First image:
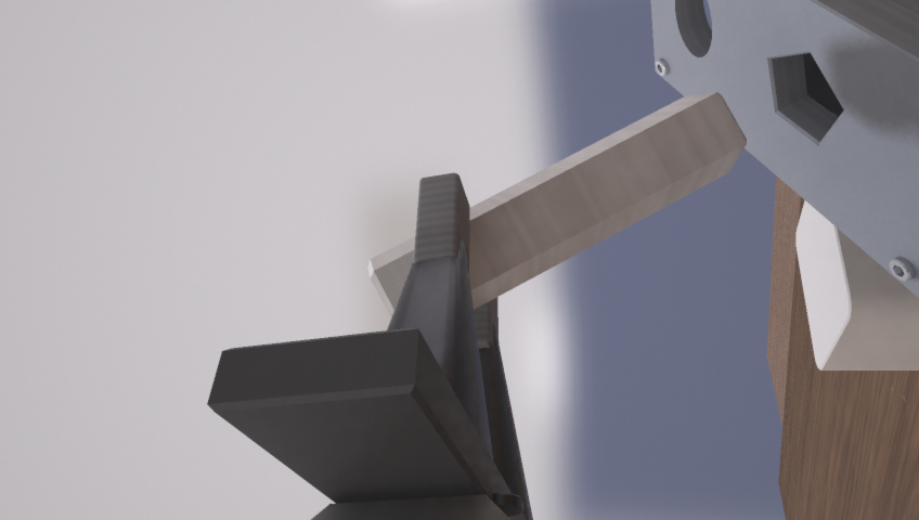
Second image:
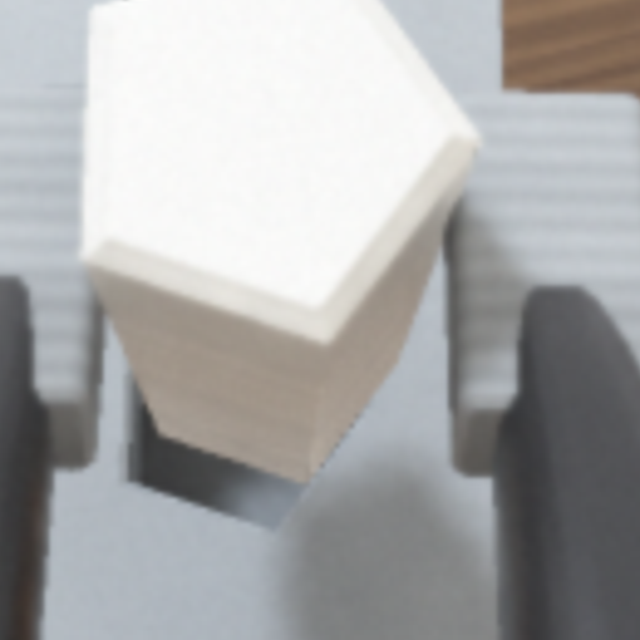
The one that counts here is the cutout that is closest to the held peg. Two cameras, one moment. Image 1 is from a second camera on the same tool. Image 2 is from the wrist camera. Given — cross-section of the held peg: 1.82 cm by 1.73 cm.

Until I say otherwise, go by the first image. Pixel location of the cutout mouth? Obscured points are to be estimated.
(801, 96)
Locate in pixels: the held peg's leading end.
(718, 127)
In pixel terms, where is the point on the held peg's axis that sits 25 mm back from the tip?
(612, 183)
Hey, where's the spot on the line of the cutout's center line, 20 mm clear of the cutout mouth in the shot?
(717, 141)
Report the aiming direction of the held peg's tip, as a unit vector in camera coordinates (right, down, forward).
[0.88, -0.46, 0.10]
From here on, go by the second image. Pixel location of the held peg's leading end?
(268, 362)
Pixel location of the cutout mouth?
(235, 404)
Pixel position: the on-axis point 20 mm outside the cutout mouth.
(214, 361)
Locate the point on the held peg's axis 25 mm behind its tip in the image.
(267, 310)
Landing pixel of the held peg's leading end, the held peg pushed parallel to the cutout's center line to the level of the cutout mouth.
(284, 405)
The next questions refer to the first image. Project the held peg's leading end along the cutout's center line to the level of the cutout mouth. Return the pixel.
(804, 81)
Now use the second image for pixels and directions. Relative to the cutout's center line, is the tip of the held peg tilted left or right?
Left
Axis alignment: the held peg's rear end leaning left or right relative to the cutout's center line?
Right
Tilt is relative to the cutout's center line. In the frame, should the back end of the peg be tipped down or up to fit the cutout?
up
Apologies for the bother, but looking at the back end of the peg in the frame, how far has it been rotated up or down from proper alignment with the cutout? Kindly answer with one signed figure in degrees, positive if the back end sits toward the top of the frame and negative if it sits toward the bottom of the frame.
-2°
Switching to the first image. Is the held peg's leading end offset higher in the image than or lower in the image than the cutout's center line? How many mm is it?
2 mm higher
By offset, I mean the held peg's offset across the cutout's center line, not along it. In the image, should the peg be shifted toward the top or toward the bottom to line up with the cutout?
Toward the bottom
